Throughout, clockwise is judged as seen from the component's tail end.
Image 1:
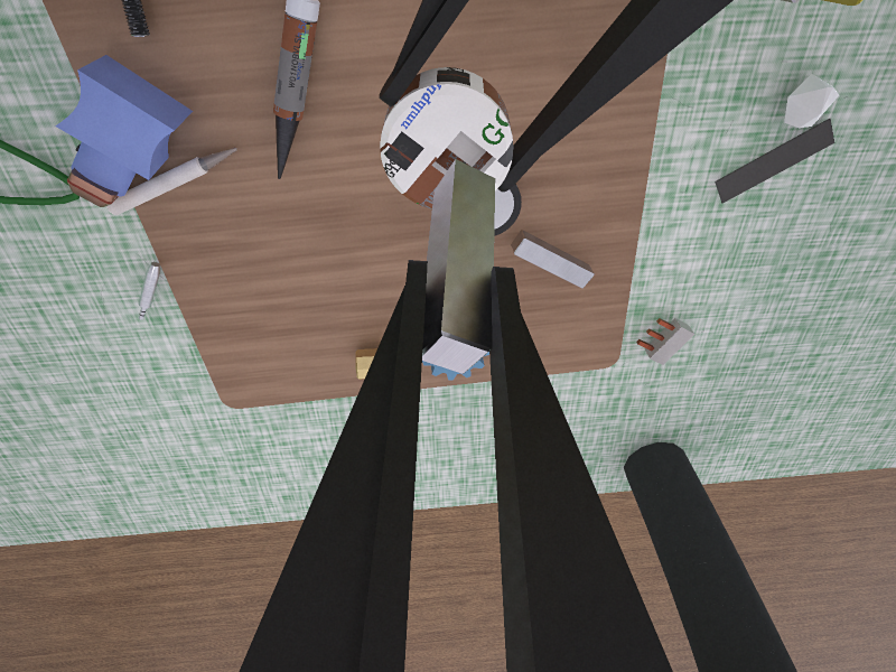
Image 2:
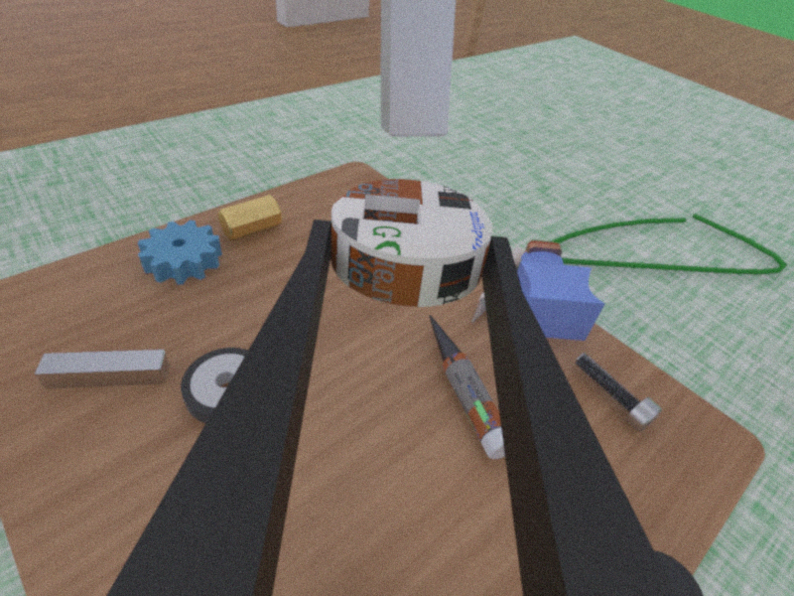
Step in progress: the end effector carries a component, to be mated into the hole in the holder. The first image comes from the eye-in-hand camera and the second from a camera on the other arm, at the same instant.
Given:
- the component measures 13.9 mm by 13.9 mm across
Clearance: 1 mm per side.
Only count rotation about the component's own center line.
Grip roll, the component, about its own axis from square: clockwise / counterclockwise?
Clockwise
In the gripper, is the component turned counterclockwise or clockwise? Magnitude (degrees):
Clockwise, 23.2°
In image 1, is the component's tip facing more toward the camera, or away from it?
Away
